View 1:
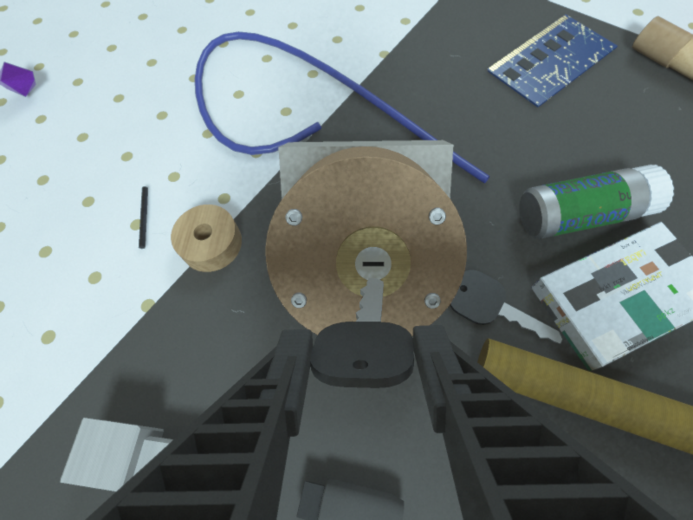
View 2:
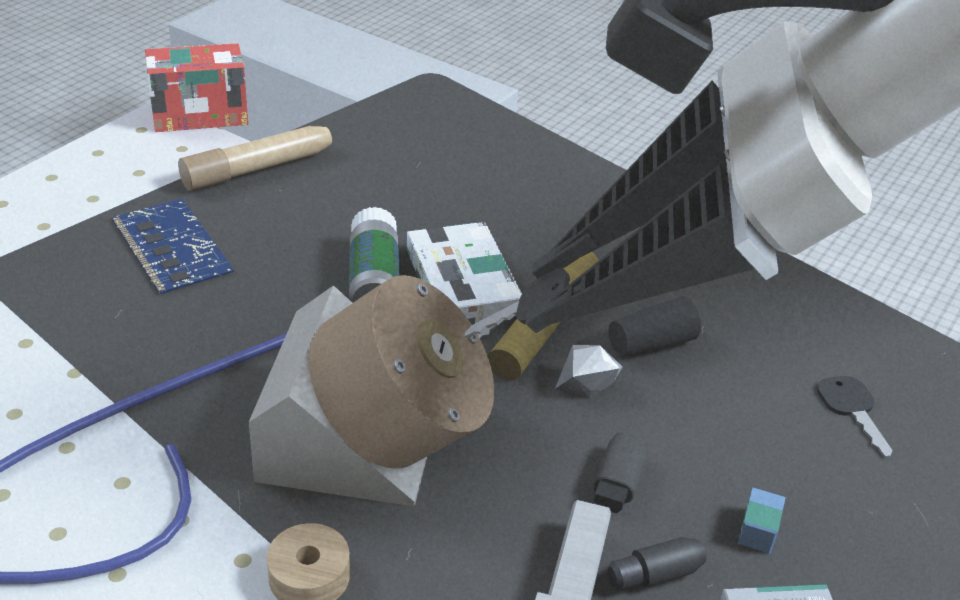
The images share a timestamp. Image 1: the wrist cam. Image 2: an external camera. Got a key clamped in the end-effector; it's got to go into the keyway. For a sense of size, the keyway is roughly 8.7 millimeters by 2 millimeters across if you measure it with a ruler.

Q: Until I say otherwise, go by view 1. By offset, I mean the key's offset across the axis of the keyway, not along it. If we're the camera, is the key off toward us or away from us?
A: away from us
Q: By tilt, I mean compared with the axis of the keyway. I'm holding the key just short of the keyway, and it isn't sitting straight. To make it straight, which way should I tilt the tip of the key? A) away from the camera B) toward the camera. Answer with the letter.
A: A
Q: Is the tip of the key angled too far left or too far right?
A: Too far right
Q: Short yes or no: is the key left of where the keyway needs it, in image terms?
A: Yes
